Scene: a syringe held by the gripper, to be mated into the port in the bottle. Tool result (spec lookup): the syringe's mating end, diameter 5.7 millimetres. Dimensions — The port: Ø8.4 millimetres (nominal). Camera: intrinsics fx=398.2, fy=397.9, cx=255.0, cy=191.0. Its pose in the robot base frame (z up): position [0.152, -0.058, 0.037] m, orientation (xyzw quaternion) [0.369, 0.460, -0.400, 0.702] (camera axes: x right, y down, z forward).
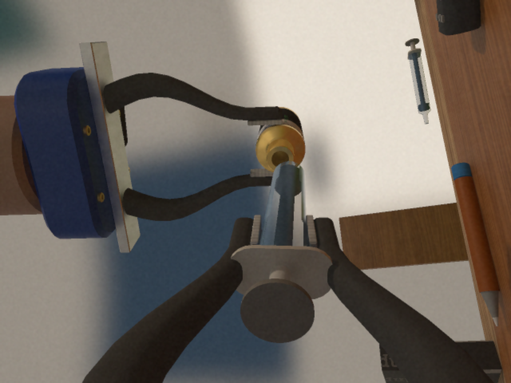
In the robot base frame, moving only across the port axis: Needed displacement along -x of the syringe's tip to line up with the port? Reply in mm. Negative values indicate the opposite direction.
0.8
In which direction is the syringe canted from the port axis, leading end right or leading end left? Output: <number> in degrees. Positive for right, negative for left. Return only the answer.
2.6
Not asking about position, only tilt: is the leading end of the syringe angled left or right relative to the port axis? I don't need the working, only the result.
Right
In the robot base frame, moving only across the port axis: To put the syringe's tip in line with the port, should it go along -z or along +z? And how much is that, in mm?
4.3 mm +z
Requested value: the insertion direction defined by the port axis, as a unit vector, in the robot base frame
[0.00, -0.99, 0.17]
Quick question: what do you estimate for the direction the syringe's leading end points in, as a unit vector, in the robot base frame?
[0.01, -0.99, 0.12]
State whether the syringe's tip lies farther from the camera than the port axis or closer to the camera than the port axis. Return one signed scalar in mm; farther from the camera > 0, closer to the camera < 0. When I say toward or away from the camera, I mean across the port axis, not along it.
-0.1
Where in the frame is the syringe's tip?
[290, 165]
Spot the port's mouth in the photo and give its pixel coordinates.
[280, 159]
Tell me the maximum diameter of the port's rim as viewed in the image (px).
18
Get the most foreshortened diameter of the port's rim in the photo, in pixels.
17
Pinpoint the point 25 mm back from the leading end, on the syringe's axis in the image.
[288, 185]
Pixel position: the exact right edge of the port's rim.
[289, 159]
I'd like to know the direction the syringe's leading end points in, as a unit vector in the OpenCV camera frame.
[0.11, -0.38, 0.92]
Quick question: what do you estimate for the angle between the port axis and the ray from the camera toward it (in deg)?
17.6
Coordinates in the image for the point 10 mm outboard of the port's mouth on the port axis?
[280, 166]
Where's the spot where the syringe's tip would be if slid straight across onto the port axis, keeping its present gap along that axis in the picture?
[280, 166]
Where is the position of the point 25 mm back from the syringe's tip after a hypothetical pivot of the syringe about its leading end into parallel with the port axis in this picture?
[291, 185]
